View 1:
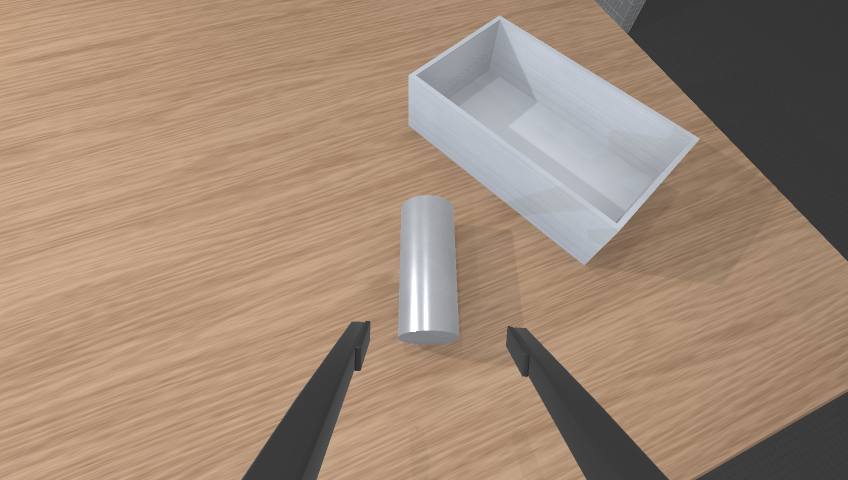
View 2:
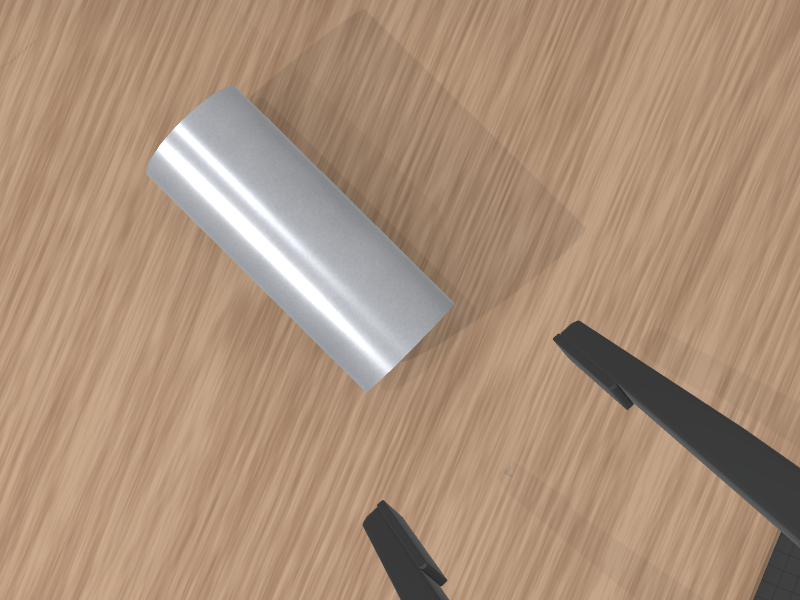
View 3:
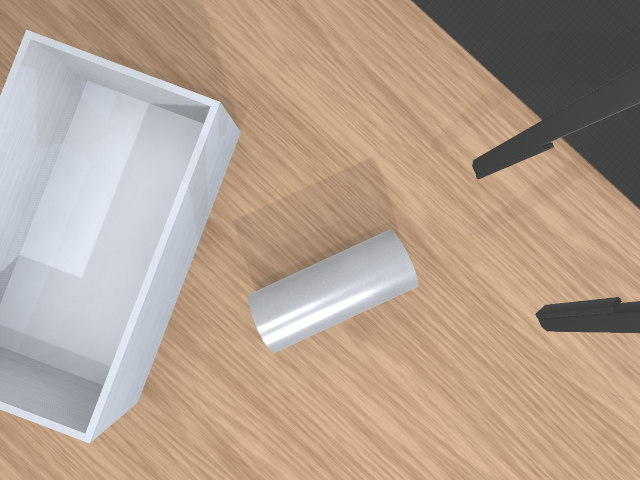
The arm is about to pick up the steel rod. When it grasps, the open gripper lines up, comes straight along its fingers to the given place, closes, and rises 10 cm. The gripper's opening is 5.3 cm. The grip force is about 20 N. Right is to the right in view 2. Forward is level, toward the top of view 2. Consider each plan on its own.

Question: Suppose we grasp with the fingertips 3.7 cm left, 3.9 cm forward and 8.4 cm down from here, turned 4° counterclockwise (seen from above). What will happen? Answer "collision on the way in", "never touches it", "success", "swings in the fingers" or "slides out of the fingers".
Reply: slides out of the fingers

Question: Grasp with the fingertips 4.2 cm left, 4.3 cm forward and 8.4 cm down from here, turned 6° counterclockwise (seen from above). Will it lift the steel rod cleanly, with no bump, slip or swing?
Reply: No.

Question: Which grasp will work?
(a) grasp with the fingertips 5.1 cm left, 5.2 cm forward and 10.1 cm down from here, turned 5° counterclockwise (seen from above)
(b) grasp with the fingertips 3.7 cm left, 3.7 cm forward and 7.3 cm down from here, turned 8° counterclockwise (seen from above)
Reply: (a)

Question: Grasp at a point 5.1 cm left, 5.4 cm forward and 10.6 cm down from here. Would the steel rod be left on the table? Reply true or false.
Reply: false

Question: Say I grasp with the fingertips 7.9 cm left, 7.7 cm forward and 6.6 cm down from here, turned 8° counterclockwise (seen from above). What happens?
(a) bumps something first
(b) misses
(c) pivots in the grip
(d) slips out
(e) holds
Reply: b
